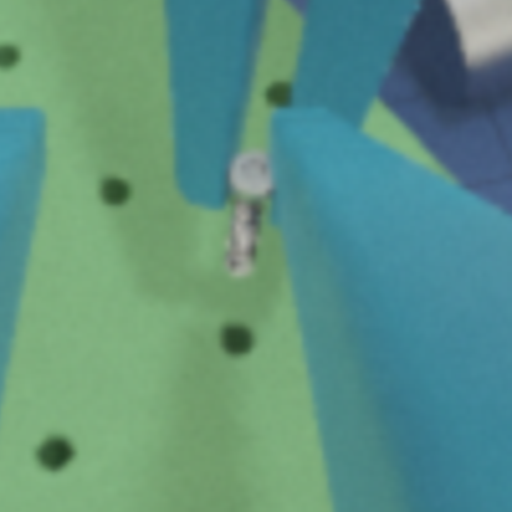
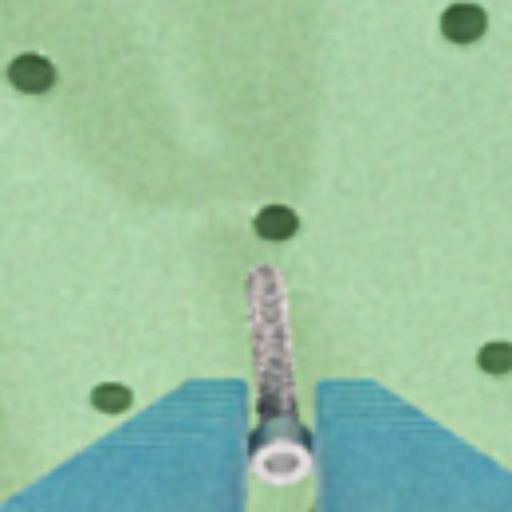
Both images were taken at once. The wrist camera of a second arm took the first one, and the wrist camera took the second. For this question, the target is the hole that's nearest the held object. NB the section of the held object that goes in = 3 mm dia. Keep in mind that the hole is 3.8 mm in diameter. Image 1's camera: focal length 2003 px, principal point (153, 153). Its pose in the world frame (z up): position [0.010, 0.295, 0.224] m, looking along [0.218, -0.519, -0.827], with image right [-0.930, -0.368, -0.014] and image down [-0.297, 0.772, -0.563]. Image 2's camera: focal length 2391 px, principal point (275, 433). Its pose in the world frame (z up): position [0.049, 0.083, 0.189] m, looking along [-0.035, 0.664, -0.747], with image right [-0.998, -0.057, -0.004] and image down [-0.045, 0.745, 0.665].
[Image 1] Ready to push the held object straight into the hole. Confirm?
No. Swing the held object's back end 3° to the left and 4° away from the viewer, pivoting on its tip. Move the held object 3.0 mm toward the viewer. Then slide it straight in.
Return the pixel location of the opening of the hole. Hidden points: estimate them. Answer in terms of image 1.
(236, 337)
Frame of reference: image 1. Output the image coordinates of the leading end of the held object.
(239, 263)
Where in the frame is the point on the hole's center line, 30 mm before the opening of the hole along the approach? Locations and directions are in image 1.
(243, 182)
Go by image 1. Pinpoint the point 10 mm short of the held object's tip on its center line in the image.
(246, 217)
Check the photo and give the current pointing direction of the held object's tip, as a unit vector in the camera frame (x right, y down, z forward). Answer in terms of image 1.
[-0.03, 0.50, 0.87]
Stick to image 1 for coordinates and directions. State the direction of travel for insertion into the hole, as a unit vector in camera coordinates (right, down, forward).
[0.01, 0.56, 0.83]
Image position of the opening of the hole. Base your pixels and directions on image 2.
(276, 226)
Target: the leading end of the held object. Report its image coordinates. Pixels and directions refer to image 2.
(264, 277)
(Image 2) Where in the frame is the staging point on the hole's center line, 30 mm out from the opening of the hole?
(274, 484)
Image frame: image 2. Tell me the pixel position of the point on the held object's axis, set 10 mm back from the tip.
(273, 369)
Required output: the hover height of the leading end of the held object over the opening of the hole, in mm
10.3
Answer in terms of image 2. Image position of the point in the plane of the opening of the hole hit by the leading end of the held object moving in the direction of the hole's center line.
(265, 196)
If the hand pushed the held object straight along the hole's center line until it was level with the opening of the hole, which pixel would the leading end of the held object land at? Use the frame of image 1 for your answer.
(237, 313)
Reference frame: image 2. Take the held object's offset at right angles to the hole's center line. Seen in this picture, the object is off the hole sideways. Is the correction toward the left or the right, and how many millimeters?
Toward the right, 0.8 mm
